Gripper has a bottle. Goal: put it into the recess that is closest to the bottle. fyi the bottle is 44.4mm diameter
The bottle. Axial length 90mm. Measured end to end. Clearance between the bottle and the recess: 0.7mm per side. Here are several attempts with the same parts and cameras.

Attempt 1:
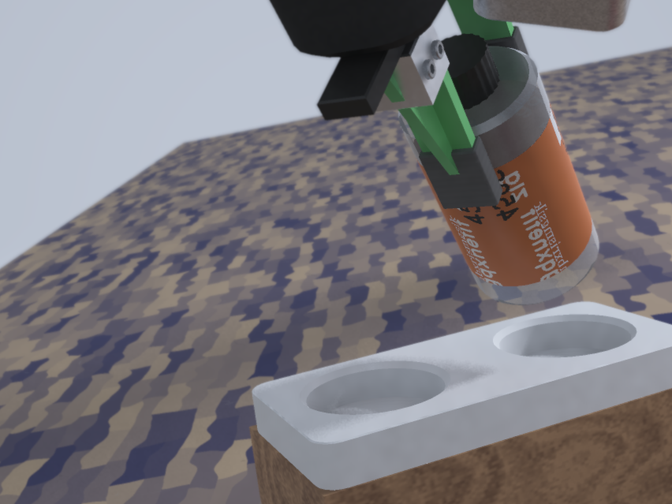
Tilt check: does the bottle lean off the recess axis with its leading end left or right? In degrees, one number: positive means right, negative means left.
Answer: +11.8
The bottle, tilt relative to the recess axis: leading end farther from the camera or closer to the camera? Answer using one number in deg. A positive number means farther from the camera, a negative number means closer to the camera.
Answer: +32.3

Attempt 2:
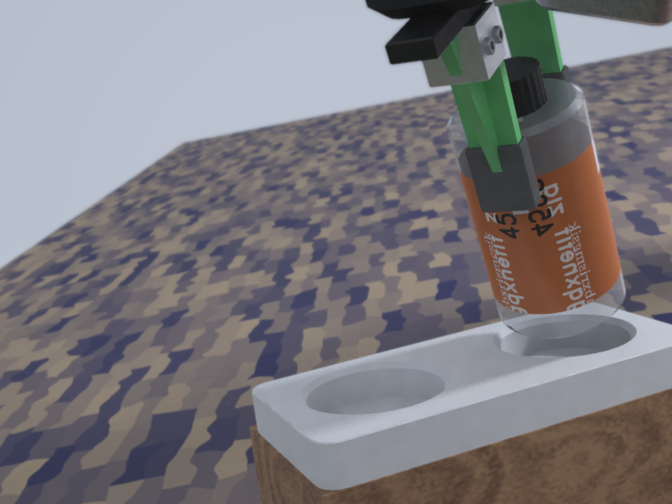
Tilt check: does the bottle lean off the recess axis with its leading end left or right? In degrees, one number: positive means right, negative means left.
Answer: +6.9
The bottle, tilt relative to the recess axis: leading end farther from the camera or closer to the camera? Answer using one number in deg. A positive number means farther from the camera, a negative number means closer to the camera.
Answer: +18.2

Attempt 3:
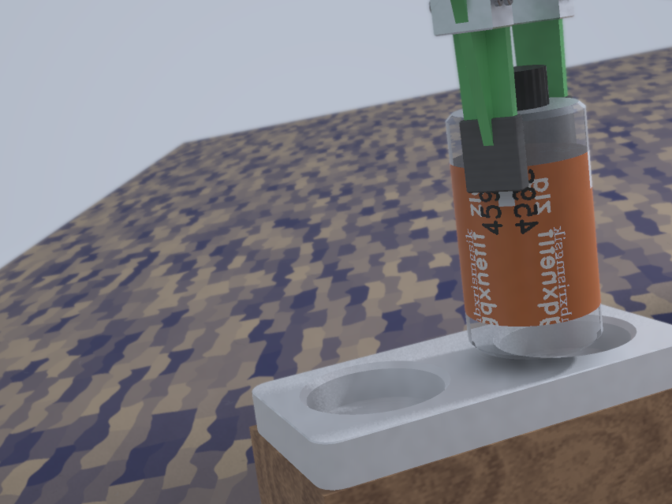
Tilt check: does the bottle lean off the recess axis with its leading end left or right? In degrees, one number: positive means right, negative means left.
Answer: -0.6
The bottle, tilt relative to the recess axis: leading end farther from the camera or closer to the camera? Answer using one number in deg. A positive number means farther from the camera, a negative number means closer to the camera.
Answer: +1.9

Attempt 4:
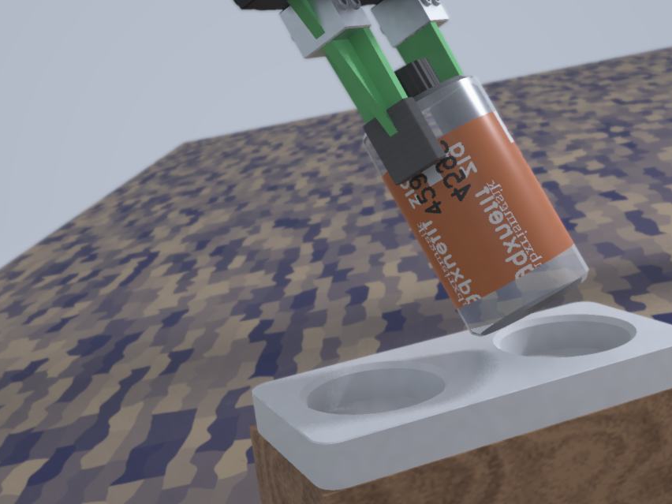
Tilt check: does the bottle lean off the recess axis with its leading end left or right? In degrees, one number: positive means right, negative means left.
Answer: +24.1
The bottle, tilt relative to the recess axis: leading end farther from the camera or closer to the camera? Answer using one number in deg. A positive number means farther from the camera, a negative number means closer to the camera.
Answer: -10.0

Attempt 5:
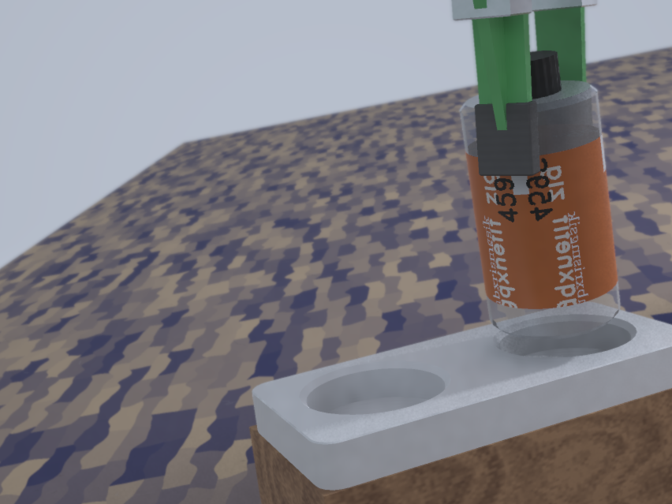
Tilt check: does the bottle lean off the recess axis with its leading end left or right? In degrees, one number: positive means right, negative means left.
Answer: +1.4
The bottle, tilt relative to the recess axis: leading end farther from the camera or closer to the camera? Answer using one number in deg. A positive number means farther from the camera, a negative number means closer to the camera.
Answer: +6.0

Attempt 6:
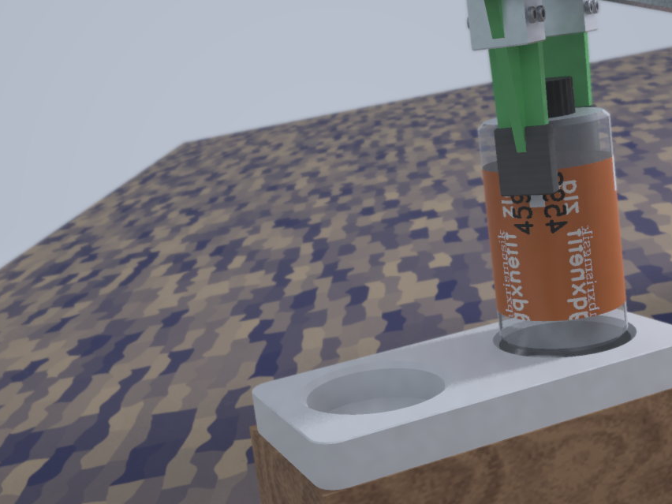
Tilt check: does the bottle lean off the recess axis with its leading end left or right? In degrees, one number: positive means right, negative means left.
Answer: 0.0
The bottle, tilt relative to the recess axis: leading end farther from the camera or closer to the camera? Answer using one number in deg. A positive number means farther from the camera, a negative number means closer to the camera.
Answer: 0.0

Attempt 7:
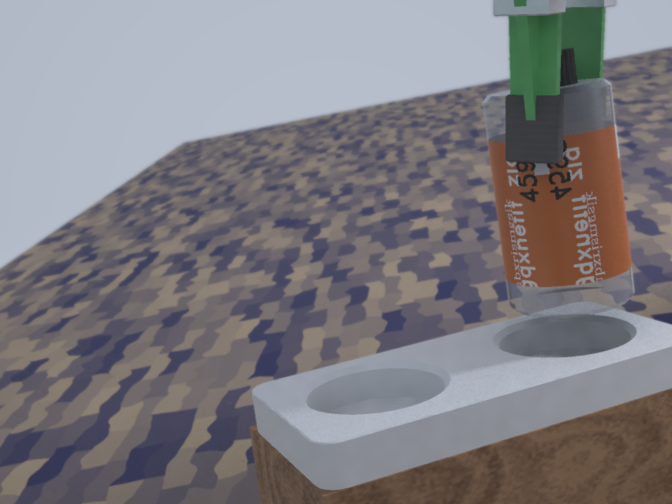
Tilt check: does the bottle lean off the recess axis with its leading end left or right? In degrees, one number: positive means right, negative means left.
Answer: +1.4
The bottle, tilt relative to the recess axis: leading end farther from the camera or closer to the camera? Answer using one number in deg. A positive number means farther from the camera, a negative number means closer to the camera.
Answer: -0.5

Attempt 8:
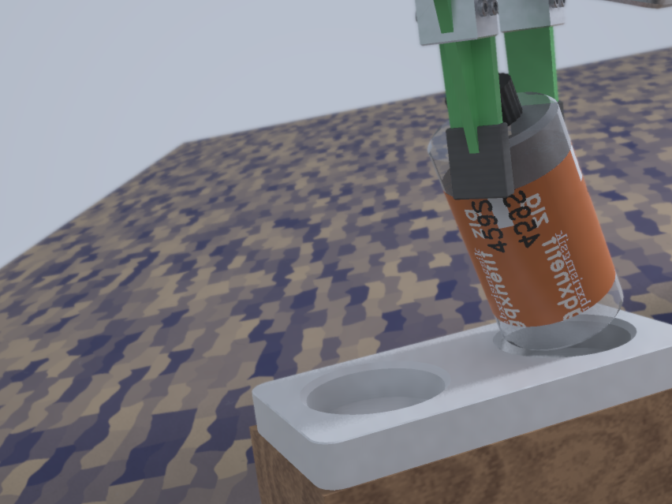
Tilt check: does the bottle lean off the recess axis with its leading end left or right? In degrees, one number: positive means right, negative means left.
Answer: +12.5
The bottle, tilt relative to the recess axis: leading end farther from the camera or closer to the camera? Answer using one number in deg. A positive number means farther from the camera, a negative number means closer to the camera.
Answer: +16.5
